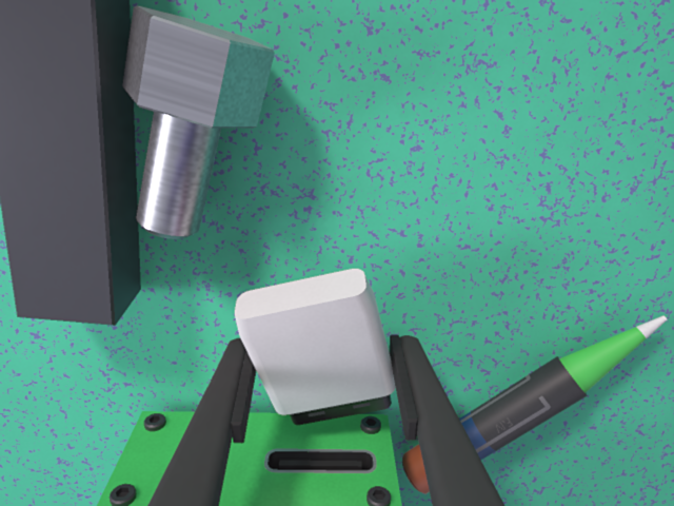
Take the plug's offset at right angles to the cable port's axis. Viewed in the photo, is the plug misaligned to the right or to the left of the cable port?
Right

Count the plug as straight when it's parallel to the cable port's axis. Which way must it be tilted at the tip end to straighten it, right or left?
left

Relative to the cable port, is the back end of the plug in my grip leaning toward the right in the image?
No

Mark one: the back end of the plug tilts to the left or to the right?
left

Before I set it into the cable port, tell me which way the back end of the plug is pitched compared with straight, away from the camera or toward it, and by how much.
Toward the camera by 14°

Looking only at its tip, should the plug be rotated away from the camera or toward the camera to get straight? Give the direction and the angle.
Toward the camera, 14°

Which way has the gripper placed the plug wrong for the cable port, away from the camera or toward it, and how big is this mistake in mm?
Away from the camera, 7.6 mm.
